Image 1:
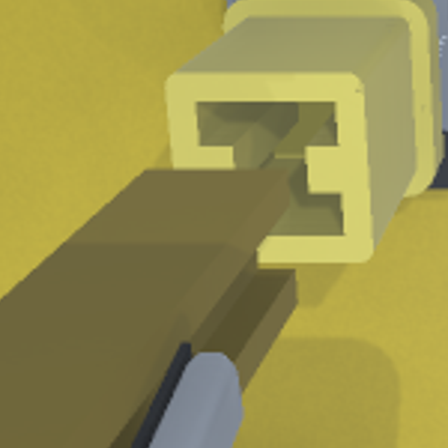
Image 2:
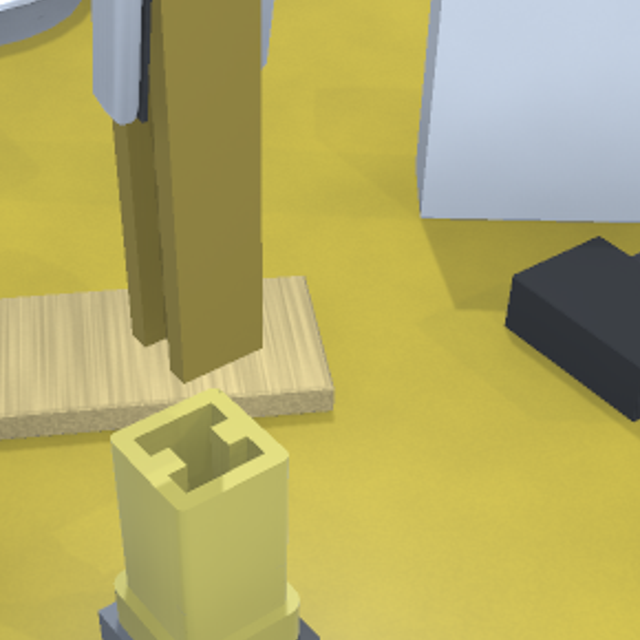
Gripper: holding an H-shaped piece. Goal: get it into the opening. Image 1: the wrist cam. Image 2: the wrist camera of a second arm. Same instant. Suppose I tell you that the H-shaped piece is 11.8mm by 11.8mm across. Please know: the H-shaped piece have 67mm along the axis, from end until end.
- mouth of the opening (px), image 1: (270, 169)
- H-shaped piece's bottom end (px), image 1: (222, 237)
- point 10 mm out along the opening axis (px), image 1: (246, 198)
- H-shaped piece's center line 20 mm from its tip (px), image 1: (155, 317)
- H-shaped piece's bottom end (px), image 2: (197, 341)
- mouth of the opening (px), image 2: (199, 446)
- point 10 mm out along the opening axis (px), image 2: (196, 390)
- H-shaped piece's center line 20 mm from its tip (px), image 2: (190, 203)
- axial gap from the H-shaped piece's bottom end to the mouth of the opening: 18.6 mm
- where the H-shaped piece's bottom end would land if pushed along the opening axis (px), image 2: (202, 449)
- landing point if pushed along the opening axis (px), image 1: (271, 178)
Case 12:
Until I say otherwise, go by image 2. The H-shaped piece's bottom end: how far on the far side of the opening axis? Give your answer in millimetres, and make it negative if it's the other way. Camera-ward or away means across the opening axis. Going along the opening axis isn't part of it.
-0.8
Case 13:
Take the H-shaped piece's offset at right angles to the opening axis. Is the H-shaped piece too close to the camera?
Yes.
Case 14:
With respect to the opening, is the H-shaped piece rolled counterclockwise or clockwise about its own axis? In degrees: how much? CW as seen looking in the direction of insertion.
0°
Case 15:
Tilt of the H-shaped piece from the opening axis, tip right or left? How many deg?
0°
